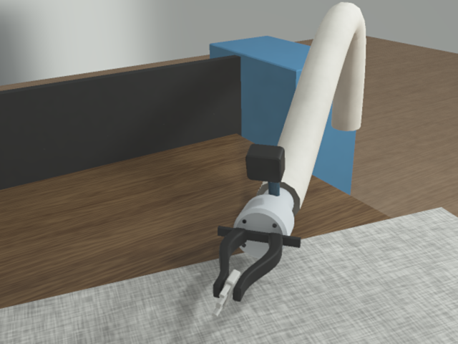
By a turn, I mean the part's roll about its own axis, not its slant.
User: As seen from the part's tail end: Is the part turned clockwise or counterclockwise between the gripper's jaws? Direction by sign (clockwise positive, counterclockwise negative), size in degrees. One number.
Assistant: -18
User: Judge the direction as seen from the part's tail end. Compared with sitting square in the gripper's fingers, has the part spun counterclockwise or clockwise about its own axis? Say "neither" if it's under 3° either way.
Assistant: Counterclockwise
